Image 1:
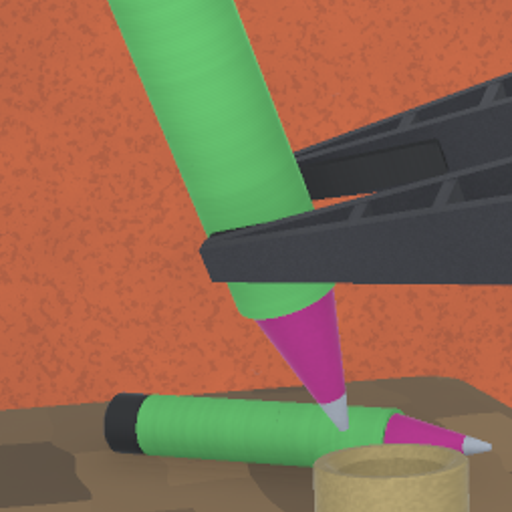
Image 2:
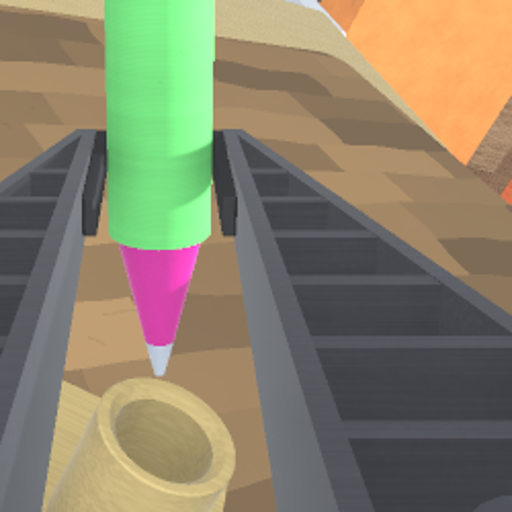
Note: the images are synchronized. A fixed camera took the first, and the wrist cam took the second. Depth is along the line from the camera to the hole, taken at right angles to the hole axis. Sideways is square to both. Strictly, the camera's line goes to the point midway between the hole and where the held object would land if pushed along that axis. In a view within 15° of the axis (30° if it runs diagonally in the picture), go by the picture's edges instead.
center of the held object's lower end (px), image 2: [159, 373]

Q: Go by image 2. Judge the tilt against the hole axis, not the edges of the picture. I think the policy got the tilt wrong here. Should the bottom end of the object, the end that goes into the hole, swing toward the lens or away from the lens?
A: away

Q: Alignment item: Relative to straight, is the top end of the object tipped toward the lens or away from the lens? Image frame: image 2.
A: The top end is tipped 3.6° away from the lens.

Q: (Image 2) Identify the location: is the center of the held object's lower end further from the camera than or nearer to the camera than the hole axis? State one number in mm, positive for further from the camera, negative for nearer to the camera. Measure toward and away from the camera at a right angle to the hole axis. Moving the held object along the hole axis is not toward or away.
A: 5.0

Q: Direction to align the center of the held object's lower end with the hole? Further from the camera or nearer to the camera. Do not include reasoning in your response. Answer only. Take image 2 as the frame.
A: nearer
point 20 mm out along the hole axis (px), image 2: [213, 352]
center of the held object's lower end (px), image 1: [344, 428]
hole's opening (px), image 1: [390, 460]
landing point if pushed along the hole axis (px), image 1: [345, 464]

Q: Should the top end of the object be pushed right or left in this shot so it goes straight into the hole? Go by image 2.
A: Right.
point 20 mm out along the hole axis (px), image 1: [387, 347]

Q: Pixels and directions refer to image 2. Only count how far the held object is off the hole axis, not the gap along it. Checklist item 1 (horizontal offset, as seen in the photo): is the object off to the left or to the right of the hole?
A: Left
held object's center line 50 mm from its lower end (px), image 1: [242, 175]
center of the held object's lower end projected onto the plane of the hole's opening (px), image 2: [146, 398]
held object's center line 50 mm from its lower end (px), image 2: [159, 109]
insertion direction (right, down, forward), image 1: [0.02, 0.99, 0.14]
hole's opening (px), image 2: [168, 432]
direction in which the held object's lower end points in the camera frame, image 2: [0.00, 0.96, 0.29]

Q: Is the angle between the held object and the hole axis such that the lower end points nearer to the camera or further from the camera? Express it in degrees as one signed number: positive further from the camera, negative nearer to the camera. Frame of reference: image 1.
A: 18.4

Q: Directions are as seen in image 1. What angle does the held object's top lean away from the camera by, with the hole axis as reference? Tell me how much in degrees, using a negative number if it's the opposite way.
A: -18.4
